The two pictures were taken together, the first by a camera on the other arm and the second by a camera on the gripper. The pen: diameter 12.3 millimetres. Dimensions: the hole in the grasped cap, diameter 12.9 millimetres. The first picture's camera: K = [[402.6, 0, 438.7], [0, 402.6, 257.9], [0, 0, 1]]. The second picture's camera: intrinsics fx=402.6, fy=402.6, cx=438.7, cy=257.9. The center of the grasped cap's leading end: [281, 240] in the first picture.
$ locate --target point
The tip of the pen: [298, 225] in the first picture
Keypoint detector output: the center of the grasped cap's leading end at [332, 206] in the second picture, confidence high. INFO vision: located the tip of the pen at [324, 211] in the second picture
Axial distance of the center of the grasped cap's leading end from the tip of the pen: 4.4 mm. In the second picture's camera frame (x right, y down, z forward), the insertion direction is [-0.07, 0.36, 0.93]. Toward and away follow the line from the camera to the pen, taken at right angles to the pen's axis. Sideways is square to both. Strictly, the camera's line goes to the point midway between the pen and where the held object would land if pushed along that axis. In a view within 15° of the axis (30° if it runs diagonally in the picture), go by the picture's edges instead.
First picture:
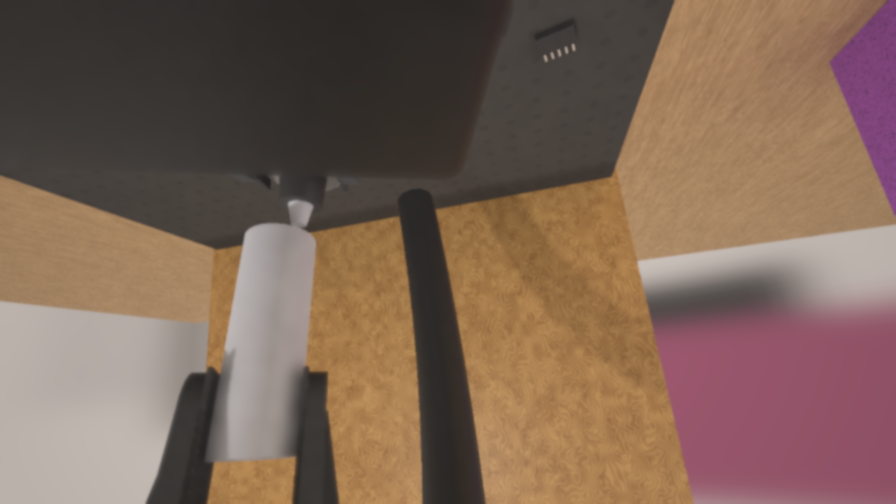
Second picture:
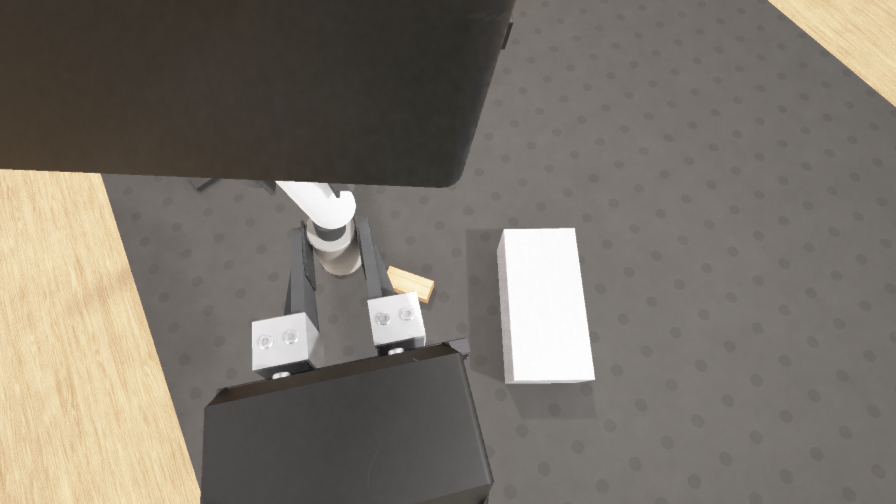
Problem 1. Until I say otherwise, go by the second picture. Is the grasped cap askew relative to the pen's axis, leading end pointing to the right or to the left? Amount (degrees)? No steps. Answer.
Right, 5 deg
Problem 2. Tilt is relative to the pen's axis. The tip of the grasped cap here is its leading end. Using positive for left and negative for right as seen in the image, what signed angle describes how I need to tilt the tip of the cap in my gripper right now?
5°
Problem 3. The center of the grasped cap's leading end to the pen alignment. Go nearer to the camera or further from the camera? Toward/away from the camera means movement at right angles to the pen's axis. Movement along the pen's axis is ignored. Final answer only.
Further
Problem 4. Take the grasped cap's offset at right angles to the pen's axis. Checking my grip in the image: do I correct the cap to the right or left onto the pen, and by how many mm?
Left, 3.3 mm
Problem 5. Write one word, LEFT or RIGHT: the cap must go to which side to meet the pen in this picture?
LEFT
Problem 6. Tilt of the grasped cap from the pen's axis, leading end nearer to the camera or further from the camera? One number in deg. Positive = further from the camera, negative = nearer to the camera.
10
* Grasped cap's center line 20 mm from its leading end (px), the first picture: [271, 315]
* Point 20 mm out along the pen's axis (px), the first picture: [290, 302]
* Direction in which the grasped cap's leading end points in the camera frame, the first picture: [-0.06, -0.89, 0.45]
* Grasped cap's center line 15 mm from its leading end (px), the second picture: [322, 192]
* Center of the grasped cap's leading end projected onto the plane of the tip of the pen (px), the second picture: [334, 212]
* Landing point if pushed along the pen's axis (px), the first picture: [283, 223]
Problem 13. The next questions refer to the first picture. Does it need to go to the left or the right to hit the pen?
right
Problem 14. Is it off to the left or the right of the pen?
left
